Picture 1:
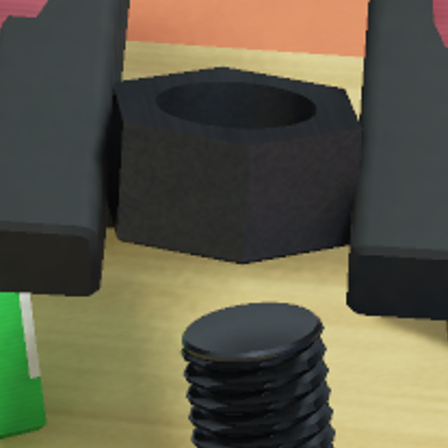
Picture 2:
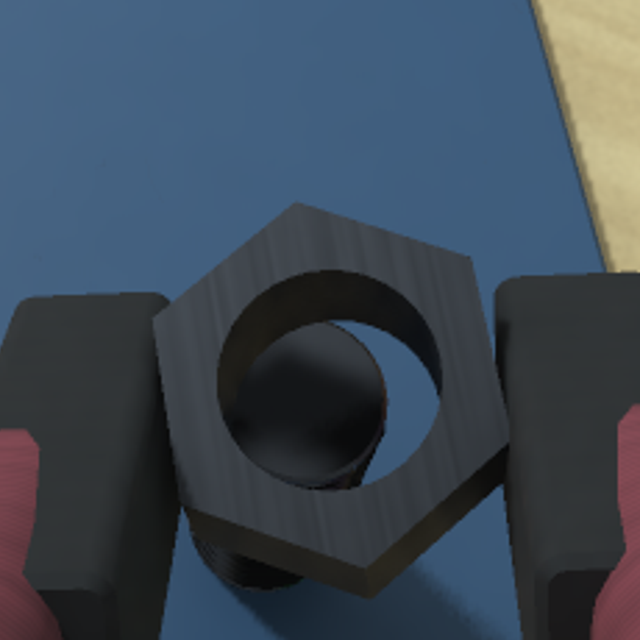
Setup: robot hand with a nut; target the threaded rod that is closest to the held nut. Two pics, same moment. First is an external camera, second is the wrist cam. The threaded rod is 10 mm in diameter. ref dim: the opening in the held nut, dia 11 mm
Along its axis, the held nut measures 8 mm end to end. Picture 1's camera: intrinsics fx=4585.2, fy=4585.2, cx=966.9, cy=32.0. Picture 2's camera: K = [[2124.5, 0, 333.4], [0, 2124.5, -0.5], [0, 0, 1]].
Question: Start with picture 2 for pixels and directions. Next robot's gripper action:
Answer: Tilt the nut's rear end 8° to the right and 6° further from the camera, pivoting on its lower end. Shift the nut 2.2 mm to the left and 2.9 mm further from the camera. Then push it straight on.

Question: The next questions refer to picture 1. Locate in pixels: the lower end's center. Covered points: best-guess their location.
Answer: (228, 222)

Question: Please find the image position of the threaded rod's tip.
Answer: (251, 327)

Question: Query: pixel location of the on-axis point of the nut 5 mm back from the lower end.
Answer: (233, 153)

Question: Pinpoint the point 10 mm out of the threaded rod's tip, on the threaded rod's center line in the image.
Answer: (235, 191)

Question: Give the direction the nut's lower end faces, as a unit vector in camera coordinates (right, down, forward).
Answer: [-0.10, 0.96, 0.26]

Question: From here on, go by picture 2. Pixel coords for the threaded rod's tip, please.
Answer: (302, 396)

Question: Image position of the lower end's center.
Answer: (336, 422)

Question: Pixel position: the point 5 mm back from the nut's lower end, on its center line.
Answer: (332, 397)

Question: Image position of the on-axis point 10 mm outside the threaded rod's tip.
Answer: (322, 335)

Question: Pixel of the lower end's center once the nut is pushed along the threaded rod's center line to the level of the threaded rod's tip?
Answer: (322, 458)

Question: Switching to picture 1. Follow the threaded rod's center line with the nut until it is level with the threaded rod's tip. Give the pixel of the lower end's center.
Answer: (238, 309)
